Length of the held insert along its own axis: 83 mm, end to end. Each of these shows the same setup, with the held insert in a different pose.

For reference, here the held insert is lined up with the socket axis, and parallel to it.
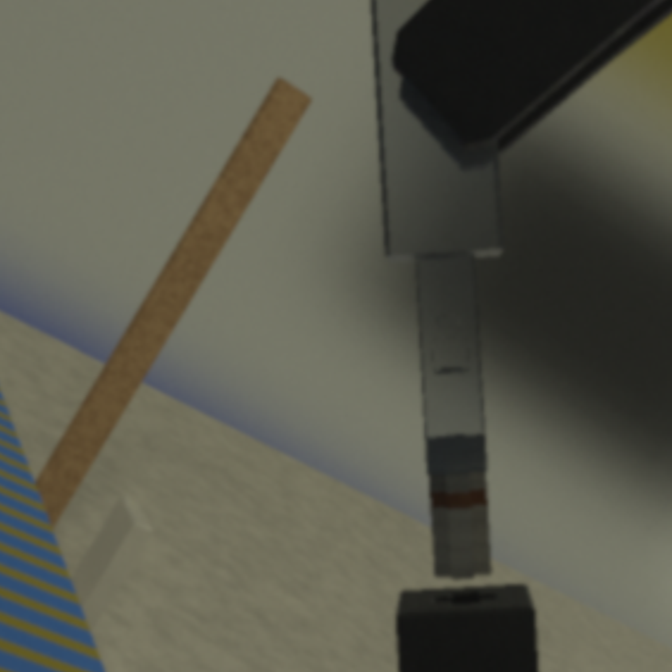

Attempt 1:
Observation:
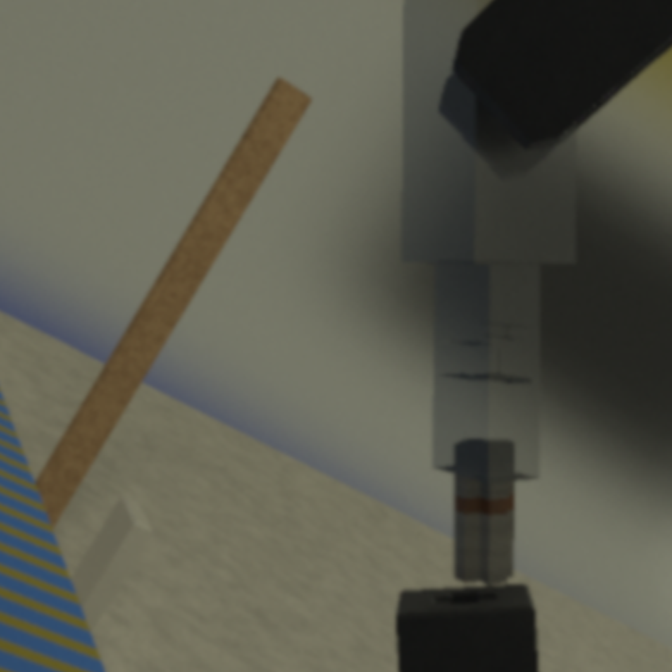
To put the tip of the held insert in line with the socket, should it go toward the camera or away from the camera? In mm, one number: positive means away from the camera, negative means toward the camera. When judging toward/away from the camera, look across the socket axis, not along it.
-1.8

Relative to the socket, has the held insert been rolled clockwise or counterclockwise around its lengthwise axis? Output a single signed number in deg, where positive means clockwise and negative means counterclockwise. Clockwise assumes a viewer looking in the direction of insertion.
-29

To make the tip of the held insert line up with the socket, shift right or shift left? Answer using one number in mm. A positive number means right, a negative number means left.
-2.0

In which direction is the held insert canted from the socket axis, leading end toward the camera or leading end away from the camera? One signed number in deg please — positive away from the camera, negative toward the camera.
3
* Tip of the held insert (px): (483, 578)
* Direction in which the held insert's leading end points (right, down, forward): [0.00, 0.99, 0.16]

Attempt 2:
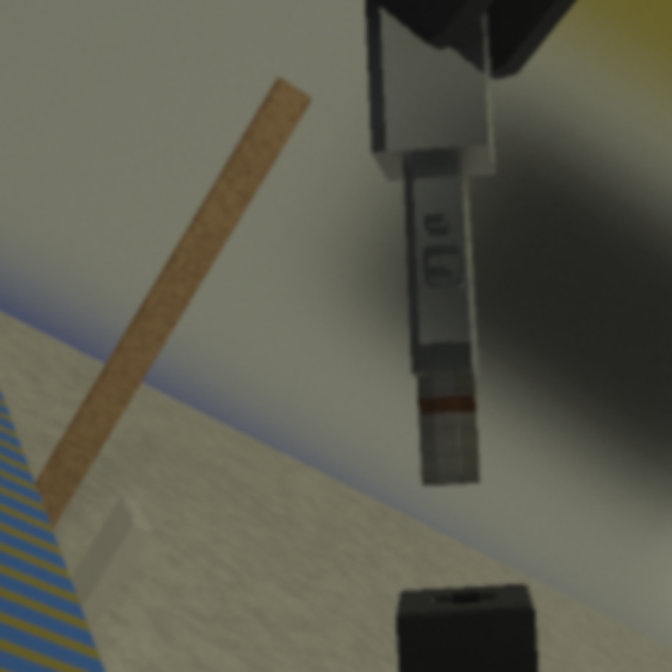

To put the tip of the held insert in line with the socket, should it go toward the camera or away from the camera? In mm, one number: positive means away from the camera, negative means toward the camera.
1.2

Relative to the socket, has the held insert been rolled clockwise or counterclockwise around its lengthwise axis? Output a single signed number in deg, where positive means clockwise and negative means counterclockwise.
4

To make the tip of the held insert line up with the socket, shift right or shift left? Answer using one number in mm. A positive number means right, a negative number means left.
0.6

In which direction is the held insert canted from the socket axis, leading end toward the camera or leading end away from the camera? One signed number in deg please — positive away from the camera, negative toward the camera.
-5
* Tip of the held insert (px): (451, 484)
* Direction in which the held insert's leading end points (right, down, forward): [0.05, 1.00, 0.01]

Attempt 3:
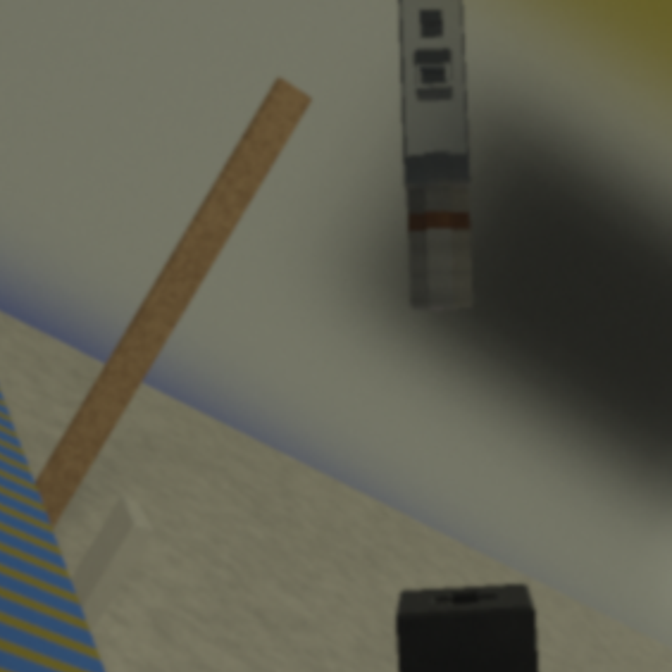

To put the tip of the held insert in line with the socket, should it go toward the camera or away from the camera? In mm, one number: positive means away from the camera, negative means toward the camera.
8.3

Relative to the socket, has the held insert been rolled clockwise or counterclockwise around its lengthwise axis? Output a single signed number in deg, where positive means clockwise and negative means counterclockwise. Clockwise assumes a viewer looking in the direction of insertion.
0

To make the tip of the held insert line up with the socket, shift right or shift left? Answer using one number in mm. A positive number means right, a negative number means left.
0.5

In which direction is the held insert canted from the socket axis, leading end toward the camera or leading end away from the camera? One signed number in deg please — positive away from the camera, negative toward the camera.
-1
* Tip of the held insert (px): (441, 308)
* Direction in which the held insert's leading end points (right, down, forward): [0.04, 1.00, 0.08]

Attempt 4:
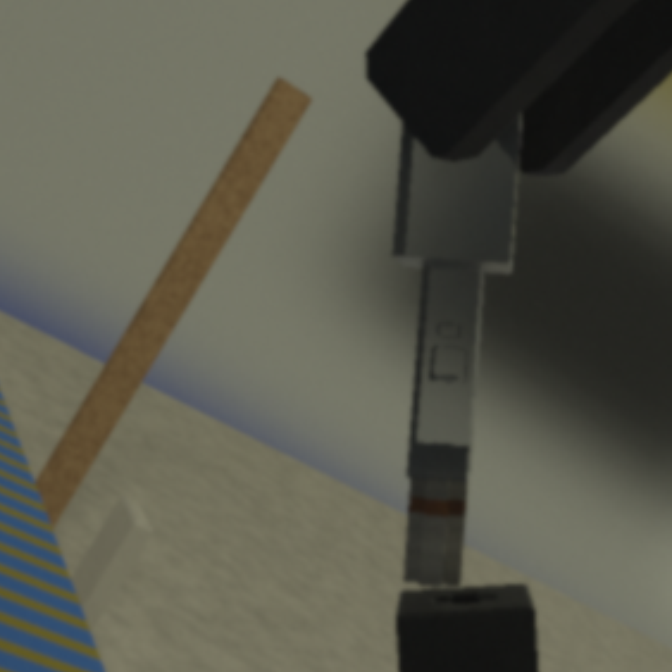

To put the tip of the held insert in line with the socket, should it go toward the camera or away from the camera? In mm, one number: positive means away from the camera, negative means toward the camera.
-0.2

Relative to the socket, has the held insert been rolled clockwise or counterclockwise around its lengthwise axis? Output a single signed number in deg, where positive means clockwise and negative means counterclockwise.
3

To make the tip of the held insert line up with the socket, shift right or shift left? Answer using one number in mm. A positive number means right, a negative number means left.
3.0

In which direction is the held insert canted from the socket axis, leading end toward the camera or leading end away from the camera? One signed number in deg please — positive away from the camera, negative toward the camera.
-2
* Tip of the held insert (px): (432, 582)
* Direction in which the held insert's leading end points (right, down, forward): [-0.07, 1.00, 0.07]

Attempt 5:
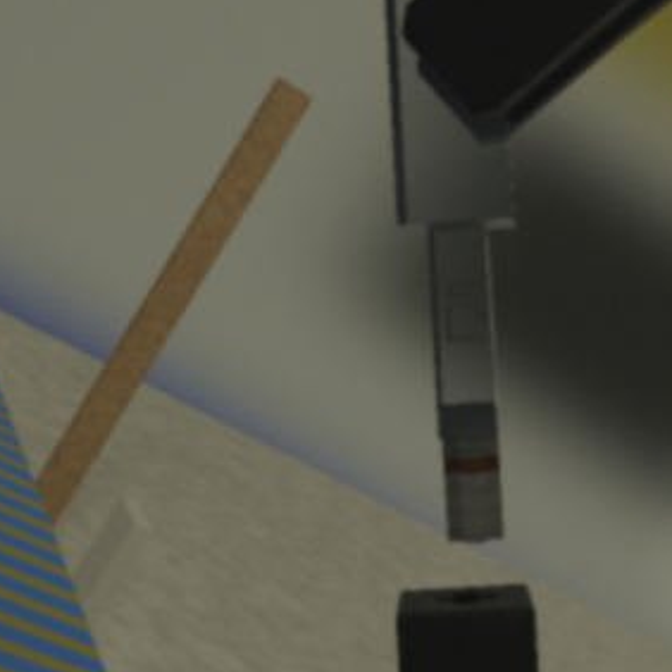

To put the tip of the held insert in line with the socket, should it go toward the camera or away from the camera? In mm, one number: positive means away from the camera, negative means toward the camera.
-3.3

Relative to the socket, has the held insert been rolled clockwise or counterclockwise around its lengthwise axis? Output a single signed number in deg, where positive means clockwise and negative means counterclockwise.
3

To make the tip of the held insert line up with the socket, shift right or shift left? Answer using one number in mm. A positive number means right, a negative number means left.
-1.5

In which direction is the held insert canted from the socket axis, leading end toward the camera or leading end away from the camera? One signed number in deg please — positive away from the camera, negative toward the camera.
0
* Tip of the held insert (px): (476, 539)
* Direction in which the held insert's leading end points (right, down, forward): [0.06, 0.99, 0.10]

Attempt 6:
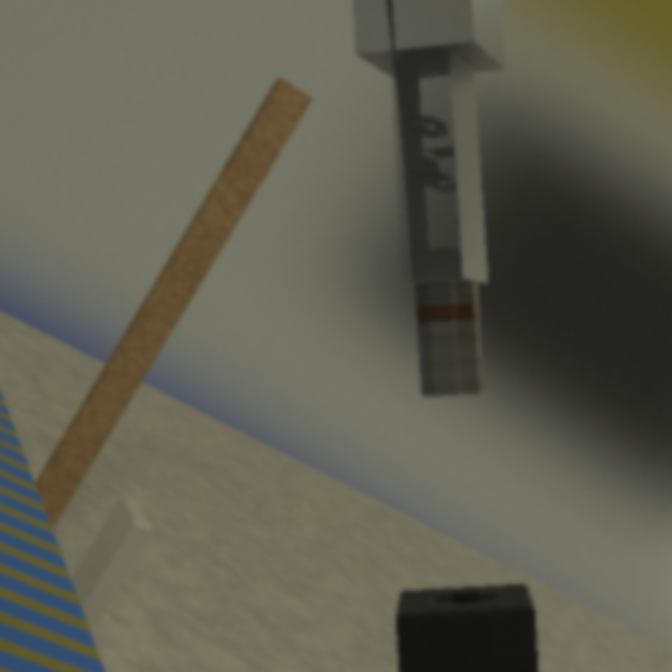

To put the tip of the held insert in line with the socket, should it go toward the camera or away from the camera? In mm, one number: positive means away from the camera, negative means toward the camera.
3.1

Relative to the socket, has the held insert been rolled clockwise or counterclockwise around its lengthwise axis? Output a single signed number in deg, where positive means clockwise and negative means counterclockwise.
13

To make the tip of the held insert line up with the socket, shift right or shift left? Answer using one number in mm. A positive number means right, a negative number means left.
0.0

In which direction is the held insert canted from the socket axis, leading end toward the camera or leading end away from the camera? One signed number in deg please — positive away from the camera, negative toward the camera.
-1
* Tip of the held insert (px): (452, 394)
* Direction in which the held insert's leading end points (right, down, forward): [0.06, 1.00, 0.07]

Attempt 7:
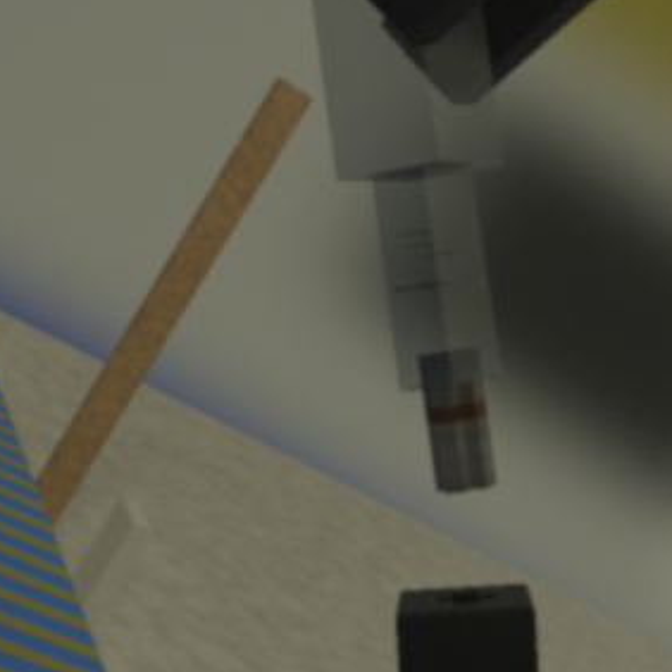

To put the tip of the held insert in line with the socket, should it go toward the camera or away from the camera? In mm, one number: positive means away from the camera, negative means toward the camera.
-1.6

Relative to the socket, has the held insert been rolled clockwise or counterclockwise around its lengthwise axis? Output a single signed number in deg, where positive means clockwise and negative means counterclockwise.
27

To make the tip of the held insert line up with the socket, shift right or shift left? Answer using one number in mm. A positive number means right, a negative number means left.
-0.8

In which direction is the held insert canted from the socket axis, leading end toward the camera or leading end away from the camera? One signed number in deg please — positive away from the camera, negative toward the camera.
1
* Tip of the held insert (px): (466, 488)
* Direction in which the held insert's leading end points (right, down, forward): [0.14, 0.98, 0.11]
